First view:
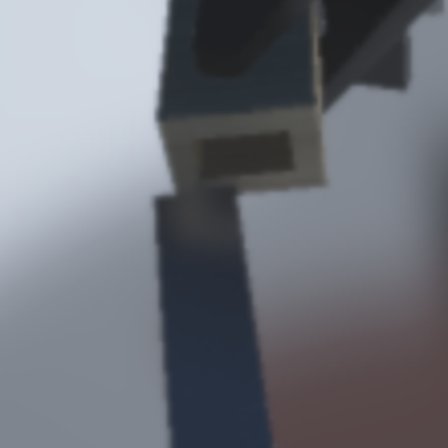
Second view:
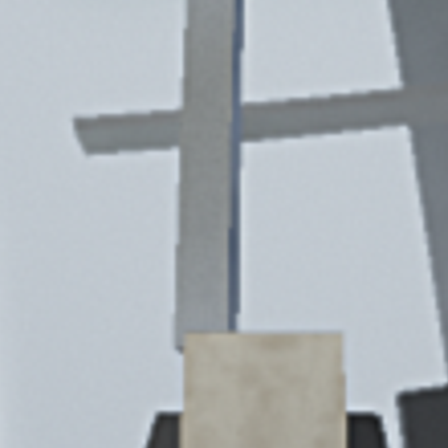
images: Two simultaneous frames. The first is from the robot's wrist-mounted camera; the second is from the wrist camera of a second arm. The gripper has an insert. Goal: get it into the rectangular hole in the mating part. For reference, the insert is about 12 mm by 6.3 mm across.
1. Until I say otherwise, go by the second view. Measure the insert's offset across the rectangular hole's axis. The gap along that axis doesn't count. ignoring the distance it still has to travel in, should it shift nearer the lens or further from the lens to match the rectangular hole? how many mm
nearer the lens, 8 mm
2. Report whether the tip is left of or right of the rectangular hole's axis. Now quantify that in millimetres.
7 mm left
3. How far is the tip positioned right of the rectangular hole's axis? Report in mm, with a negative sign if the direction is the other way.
-7
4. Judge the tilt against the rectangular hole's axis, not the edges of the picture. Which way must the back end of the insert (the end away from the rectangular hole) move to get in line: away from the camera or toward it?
Away from the camera
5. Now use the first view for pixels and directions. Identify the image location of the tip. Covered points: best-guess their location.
(197, 201)
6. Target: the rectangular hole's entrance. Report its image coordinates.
(243, 155)
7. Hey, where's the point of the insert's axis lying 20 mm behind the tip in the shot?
(207, 309)
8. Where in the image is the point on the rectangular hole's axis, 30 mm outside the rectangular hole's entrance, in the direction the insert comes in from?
(242, 329)
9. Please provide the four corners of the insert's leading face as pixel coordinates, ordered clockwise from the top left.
(158, 194), (231, 184), (234, 207), (163, 217)
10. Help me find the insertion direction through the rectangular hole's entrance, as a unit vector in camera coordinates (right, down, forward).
[-0.02, -0.62, 0.79]
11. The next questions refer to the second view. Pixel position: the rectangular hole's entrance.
(268, 351)
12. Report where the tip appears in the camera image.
(207, 357)
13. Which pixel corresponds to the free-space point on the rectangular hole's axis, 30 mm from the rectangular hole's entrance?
(270, 112)
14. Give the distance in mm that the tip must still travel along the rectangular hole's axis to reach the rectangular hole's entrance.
1 mm
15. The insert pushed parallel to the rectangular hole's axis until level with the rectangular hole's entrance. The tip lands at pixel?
(207, 363)
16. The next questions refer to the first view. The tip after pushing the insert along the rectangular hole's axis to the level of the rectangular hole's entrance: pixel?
(197, 197)
